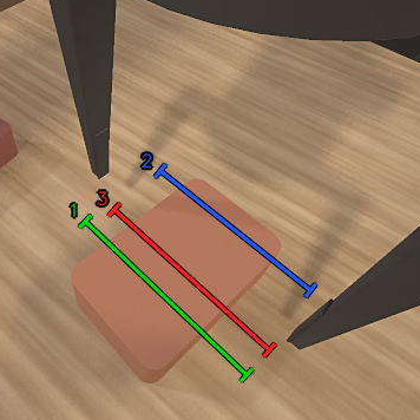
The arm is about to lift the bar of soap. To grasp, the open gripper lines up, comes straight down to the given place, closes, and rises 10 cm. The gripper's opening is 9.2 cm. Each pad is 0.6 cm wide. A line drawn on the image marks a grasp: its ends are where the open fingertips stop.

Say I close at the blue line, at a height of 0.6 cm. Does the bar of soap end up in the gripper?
No.
